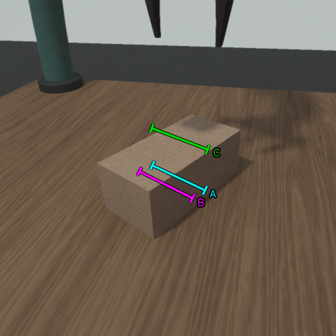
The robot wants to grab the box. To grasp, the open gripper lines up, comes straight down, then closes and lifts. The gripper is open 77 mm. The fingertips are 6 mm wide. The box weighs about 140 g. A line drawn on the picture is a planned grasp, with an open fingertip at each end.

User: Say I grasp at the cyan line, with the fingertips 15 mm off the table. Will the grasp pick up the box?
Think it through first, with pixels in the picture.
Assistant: Open fingertips: [152, 165] and [205, 190]
Way in: clear.
The fingers overlap it by 40 mm from their tips.
Width at the pads: 70 mm
Once gripped, the pads press on it head-on.
Weight: about 140 g
Center of mass: [175, 167], 3 mm horizontally from the middle of where it's gripped
The pads can hold that.
Answer: Yes
